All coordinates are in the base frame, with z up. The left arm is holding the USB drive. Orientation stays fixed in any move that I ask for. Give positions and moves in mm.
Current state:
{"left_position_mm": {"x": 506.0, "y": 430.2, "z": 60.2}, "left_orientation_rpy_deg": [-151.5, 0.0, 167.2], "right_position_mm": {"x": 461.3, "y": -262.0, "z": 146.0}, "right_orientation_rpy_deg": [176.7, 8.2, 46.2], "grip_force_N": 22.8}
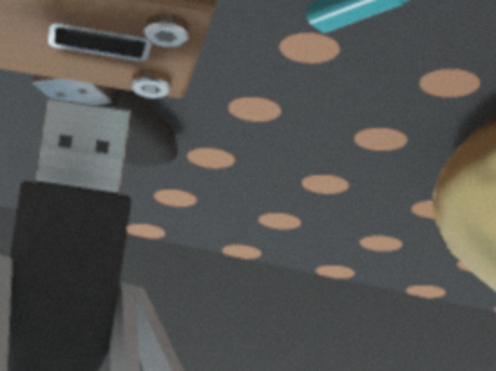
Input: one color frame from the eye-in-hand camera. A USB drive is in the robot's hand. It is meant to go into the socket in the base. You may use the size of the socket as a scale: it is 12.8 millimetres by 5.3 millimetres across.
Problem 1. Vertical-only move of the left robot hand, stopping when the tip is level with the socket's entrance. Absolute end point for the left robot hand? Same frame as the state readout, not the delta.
{"x": 506.0, "y": 430.2, "z": 53.9}

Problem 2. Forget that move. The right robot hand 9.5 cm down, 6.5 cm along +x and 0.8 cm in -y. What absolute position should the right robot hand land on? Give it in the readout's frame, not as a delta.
{"x": 526.3, "y": -270.0, "z": 51.0}

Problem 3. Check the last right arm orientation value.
[176.7, 8.2, 46.2]
